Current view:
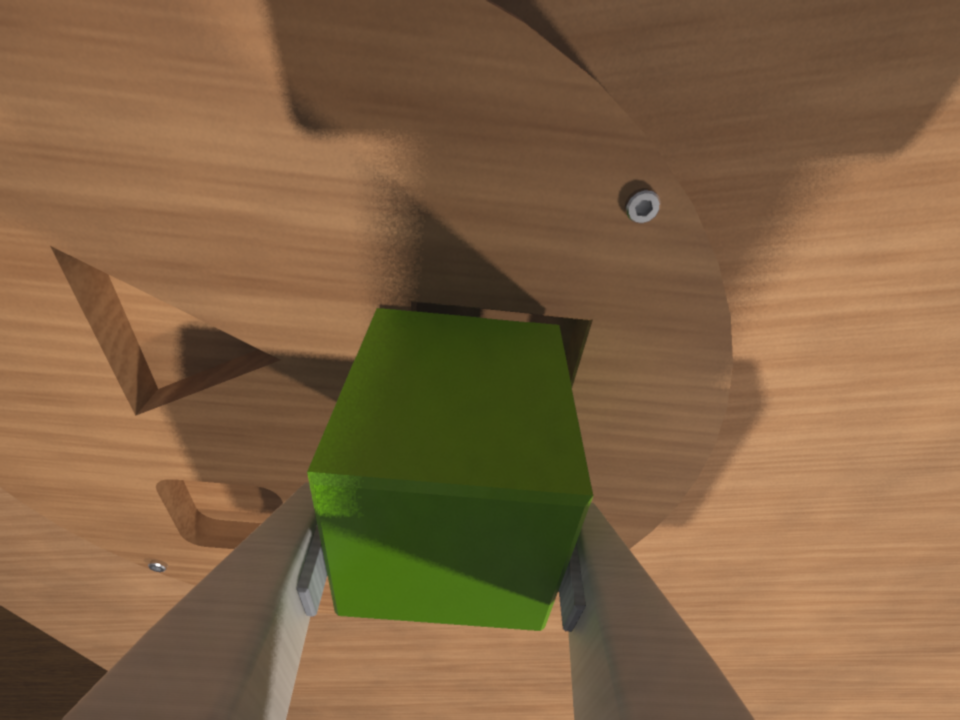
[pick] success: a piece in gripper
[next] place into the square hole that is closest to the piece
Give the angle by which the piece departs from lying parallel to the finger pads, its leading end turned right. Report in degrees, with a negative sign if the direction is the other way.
1
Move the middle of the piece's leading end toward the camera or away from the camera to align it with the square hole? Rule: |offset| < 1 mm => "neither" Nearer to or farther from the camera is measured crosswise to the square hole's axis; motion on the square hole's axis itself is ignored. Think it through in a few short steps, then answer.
Leading end at (462, 384), square hole at (490, 380)
Gap along the axis ≈ 2.3 mm
Pushed straight in, it lands at (463, 378)
Its miss has a component of 0.5 px toward the camera
Scale that way ≈ 2.9 px/mm
Offset = 0.5 / 2.9 = 0.2 mm
Final answer: neither
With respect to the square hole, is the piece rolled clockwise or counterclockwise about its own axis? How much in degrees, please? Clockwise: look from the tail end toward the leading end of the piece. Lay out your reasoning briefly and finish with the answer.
Across its leading end, its midline runs from (385, 377) to (538, 390)
Matched to the square hole, that would run from (385, 376) to (538, 391)
So it's rolled about 1° counterclockwise
Final answer: 1° counterclockwise
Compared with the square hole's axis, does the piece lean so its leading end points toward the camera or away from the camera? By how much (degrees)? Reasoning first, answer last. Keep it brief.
If it were straight, the piece would be seen about 41° from end-on
It's seen about 39° from end-on
Its tail end leans 41 - 39 = 2° toward the camera, so its leading end points away from the camera
Final answer: 2° away
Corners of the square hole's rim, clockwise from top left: (410, 303), (589, 321), (553, 441), (409, 428)
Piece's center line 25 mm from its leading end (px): (455, 457)
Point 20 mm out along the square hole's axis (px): (489, 437)
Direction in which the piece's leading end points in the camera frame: [0.03, -0.59, 0.81]
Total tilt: 2°
